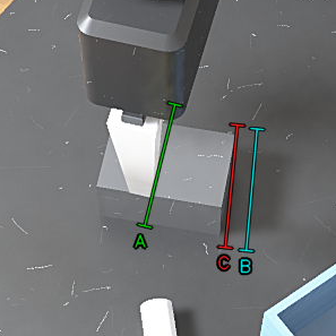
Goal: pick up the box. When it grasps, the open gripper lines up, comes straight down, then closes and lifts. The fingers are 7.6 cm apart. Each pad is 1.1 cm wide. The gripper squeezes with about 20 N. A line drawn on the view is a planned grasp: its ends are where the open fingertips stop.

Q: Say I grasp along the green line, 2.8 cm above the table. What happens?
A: It's held firmly, and lifts cleanly.
